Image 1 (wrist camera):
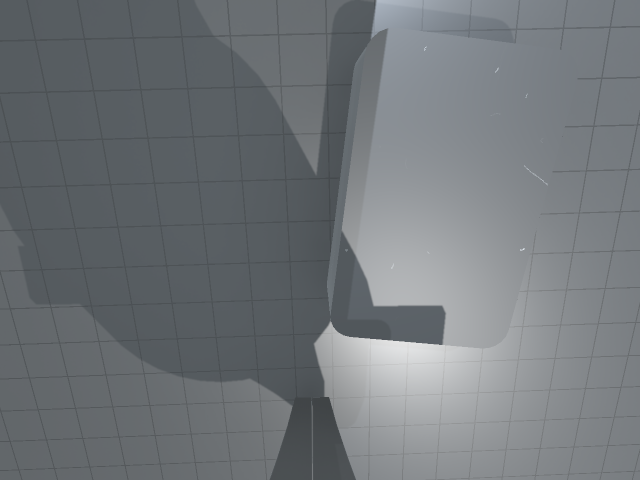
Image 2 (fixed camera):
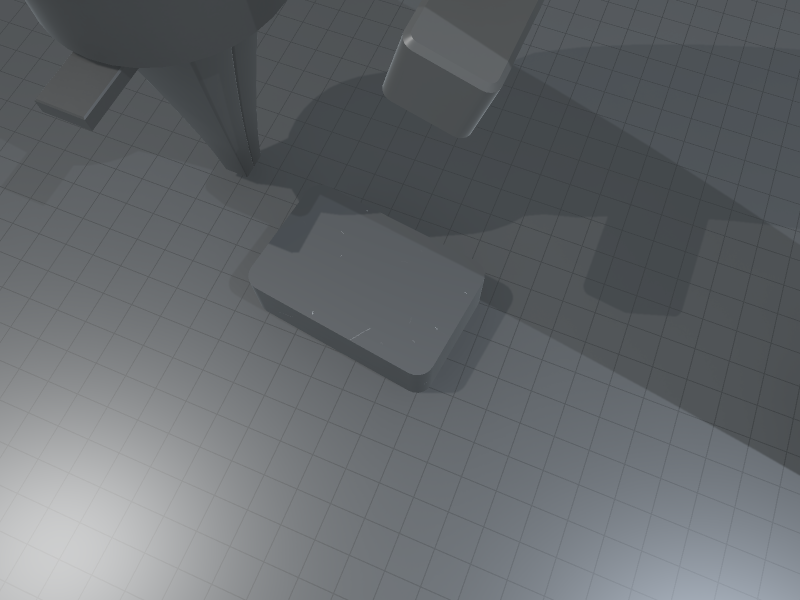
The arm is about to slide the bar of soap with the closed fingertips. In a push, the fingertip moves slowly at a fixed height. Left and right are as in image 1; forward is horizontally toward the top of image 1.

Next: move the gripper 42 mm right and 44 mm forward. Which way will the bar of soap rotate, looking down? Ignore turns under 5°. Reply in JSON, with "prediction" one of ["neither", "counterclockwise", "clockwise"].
{"prediction": "counterclockwise"}
